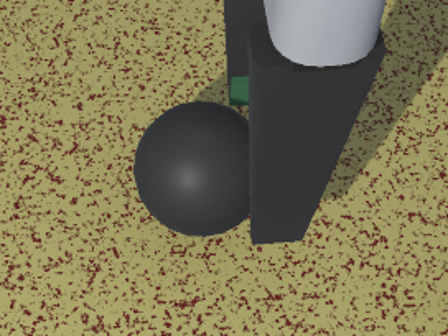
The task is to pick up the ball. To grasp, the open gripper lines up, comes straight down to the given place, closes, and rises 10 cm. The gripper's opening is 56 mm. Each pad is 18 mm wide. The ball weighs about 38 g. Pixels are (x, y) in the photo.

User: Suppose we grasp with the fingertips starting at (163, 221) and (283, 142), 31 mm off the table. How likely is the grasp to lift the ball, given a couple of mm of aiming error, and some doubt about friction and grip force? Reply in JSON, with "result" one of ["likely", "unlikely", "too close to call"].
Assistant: {"result": "likely"}
